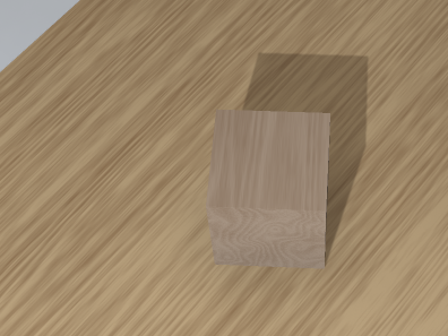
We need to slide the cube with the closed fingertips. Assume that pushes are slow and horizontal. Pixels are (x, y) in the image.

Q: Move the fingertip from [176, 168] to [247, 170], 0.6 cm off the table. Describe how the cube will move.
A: It slides, and turns clockwise by about 15° (seen from above).
